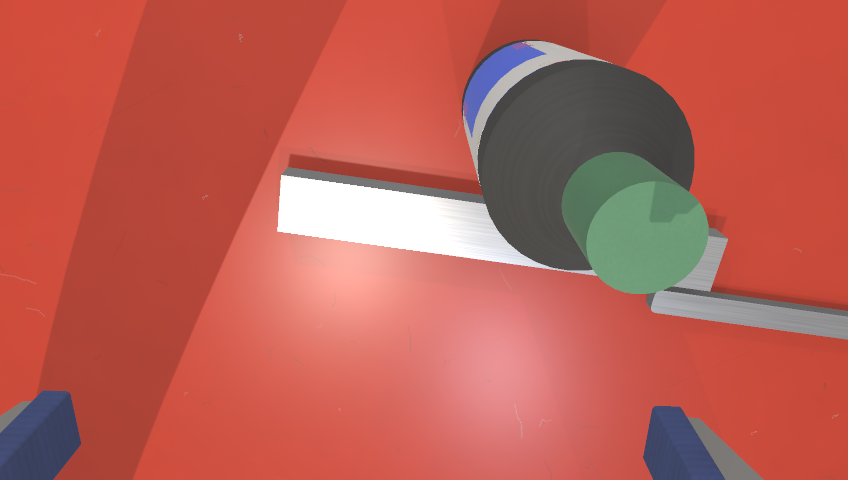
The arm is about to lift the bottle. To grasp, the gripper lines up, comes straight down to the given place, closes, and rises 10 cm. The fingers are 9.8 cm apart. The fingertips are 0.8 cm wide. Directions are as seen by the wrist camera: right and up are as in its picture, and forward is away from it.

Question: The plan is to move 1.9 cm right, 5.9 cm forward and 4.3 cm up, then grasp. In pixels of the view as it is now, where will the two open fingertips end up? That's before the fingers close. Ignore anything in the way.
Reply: [272, 193] and [638, 202]

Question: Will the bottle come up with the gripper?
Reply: No
